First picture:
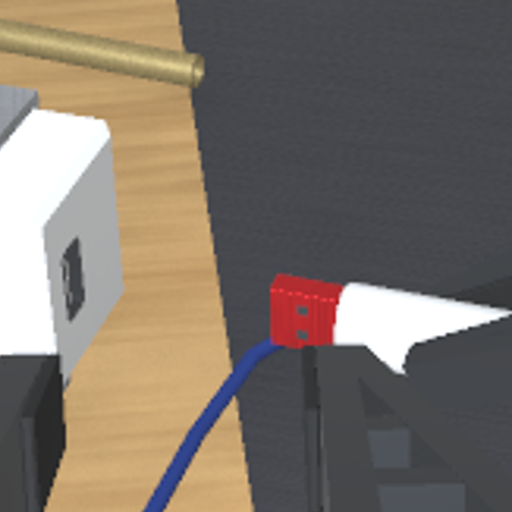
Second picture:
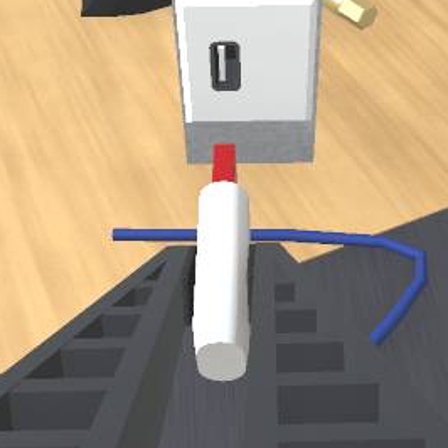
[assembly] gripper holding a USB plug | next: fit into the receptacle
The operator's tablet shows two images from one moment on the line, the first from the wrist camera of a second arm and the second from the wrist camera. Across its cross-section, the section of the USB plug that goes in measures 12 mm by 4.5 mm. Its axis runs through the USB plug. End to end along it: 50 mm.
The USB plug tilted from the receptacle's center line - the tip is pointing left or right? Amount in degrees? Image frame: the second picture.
0°
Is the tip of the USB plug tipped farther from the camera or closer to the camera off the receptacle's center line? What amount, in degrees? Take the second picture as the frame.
0°
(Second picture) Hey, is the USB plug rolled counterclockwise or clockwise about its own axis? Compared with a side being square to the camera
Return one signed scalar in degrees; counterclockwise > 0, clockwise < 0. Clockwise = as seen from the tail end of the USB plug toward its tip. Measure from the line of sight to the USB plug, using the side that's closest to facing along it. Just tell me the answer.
5
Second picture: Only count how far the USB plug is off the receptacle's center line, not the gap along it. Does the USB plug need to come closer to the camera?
No.
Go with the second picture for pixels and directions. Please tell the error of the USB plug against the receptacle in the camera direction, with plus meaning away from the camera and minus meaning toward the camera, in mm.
-1.4 mm
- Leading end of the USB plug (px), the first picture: (274, 308)
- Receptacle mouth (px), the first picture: (73, 279)
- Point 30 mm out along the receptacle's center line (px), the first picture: (236, 310)
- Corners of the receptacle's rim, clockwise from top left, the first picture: (76, 241), (82, 299), (70, 317), (64, 258)
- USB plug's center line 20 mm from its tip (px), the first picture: (389, 330)
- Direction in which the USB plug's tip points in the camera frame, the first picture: [-0.94, -0.18, 0.28]
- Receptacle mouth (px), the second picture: (225, 67)
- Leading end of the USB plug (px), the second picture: (225, 164)
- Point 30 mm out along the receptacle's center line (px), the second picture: (223, 149)
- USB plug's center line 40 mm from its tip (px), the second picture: (222, 316)
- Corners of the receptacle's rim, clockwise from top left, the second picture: (213, 45), (235, 45), (236, 87), (216, 87)
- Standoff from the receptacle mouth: 36.3 mm
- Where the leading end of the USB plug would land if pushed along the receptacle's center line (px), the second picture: (228, 62)
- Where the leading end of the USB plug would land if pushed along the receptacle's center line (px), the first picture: (74, 270)
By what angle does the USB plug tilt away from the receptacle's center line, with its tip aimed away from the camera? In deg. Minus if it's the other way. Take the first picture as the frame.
0
